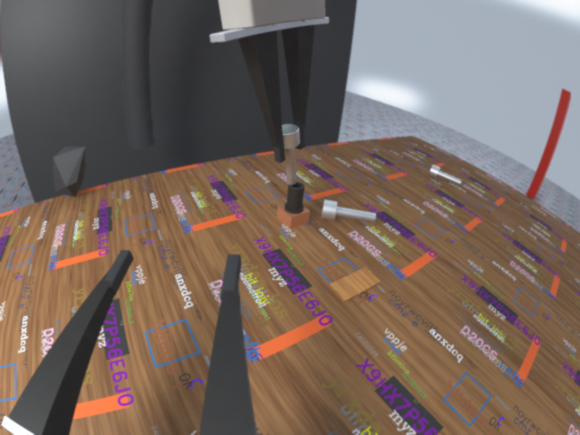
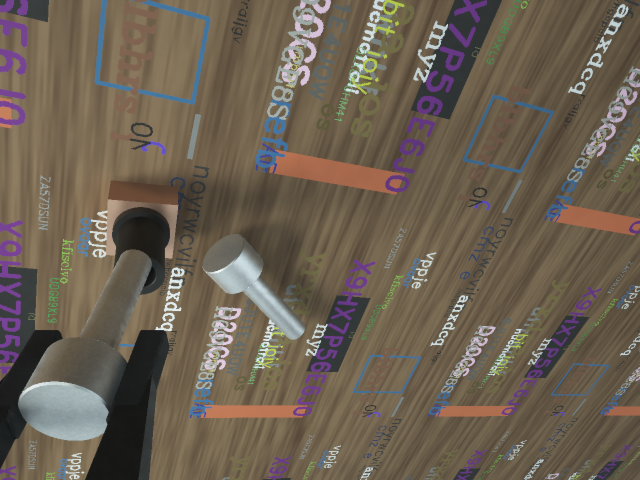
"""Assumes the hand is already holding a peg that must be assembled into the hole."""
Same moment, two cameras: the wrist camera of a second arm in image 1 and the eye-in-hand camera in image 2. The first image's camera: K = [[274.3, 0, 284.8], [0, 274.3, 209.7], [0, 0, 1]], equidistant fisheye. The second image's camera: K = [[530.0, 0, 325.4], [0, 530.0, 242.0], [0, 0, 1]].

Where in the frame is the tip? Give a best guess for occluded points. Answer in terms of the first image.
(291, 181)
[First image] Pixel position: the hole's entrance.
(296, 185)
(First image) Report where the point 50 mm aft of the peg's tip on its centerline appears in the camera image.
(288, 140)
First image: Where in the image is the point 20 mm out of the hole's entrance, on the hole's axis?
(298, 168)
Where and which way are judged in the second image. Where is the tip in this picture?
(135, 262)
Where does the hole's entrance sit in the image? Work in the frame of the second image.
(139, 275)
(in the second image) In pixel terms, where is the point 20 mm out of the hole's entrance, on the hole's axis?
(137, 313)
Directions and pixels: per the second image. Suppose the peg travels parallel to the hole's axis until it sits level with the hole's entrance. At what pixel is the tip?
(135, 260)
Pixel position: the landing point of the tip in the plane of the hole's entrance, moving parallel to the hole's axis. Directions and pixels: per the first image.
(291, 182)
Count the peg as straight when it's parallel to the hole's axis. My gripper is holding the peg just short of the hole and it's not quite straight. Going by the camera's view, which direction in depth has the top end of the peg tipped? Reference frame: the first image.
Toward the camera
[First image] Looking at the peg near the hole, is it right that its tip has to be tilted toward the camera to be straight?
Yes
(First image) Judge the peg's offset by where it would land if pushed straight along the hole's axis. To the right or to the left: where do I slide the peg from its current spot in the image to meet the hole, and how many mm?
To the right, 5.4 mm
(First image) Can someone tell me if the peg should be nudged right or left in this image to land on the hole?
It should be nudged right.
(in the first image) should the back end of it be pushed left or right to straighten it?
right
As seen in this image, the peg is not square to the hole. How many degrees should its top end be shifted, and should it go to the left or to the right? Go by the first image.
8.4 degrees, to the right
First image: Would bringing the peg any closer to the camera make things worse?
No
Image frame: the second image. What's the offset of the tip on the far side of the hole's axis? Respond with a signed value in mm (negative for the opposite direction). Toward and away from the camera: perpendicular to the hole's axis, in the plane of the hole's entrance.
-6.7
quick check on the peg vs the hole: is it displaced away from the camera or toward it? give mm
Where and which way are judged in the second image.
toward the camera, 6.7 mm
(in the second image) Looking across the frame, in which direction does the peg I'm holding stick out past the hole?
To the left.
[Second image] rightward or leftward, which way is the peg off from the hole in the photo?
leftward
